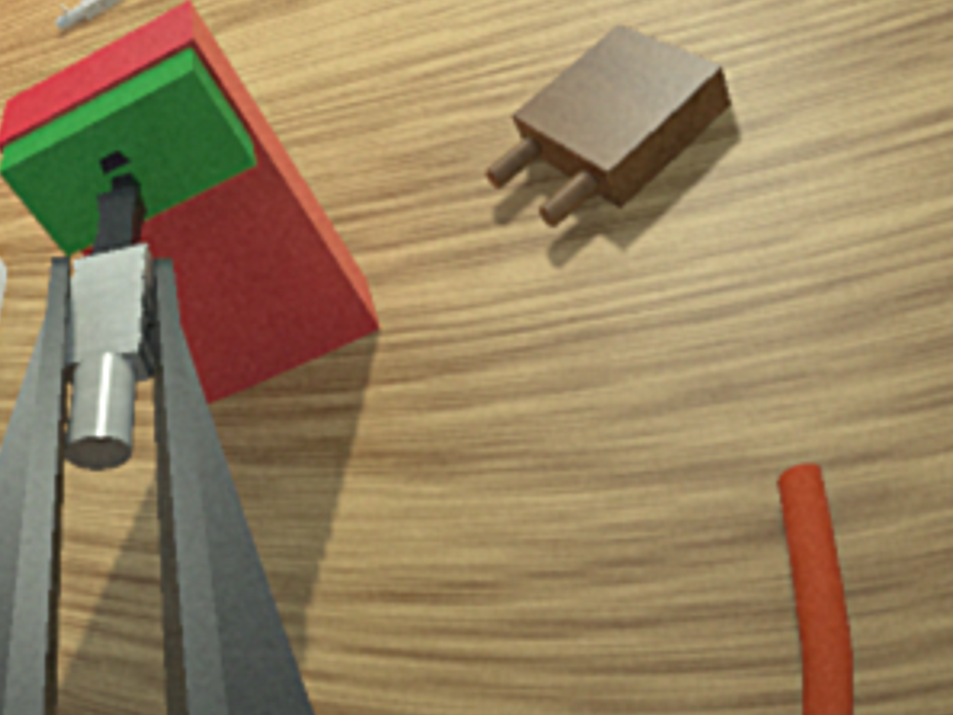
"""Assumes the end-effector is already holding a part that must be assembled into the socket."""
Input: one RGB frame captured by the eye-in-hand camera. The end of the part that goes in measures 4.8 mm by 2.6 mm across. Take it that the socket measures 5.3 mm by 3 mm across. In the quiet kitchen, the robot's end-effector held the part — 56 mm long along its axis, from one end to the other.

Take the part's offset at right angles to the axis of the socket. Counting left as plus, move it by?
2 mm
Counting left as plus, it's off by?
-2 mm
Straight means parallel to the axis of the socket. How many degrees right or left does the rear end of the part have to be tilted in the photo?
2° right.
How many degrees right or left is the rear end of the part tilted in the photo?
2° left.
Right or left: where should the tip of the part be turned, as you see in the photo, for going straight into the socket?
left
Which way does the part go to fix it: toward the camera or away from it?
Toward the camera, 3 mm.
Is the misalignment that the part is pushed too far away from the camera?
Yes
